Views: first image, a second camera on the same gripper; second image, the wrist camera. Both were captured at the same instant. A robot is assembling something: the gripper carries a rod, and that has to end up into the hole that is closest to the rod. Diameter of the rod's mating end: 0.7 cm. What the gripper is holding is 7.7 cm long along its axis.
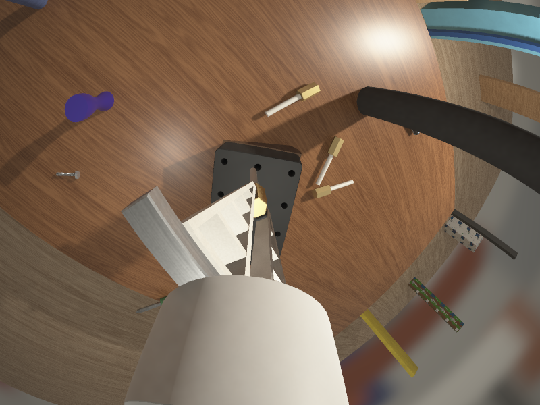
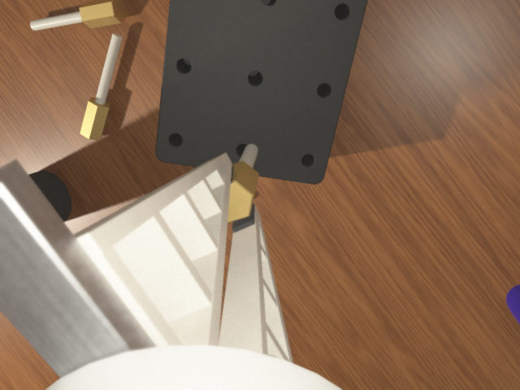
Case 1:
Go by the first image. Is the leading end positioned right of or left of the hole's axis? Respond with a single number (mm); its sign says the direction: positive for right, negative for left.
-3.4
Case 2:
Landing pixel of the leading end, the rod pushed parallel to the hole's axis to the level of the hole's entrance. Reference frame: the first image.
(253, 169)
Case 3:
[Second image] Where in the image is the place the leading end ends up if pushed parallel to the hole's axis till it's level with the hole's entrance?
(250, 146)
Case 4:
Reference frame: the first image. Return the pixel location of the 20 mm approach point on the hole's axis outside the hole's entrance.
(255, 173)
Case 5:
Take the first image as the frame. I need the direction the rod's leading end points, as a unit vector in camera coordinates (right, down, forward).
[-0.10, -0.47, 0.88]
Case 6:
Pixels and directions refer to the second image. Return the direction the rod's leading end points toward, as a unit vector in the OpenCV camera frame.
[0.08, -0.33, 0.94]
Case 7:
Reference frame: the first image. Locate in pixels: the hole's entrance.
(257, 167)
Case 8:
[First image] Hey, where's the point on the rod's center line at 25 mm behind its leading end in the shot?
(253, 180)
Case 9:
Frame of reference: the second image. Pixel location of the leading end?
(251, 150)
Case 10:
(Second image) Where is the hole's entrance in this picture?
(243, 150)
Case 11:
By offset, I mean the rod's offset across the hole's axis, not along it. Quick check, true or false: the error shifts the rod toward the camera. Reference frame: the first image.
False
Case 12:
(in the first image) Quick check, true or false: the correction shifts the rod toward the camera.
True
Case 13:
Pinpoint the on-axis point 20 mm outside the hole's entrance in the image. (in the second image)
(244, 162)
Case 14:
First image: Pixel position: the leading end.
(253, 170)
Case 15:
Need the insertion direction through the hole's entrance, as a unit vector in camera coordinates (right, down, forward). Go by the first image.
[0.04, -0.43, 0.90]
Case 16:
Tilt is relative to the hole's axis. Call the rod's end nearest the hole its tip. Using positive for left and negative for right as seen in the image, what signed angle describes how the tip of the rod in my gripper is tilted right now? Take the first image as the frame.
8°
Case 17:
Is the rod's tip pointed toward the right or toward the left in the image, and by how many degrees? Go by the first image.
Toward the left, 8°
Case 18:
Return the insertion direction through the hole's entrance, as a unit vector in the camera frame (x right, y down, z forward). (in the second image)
[-0.06, -0.38, 0.92]
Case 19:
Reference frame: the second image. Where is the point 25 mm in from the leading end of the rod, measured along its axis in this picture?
(246, 163)
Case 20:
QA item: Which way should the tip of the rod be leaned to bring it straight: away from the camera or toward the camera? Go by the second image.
The tip should be leaned 4° toward the camera.
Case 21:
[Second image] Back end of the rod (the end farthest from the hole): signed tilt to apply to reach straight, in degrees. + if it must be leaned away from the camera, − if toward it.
4°
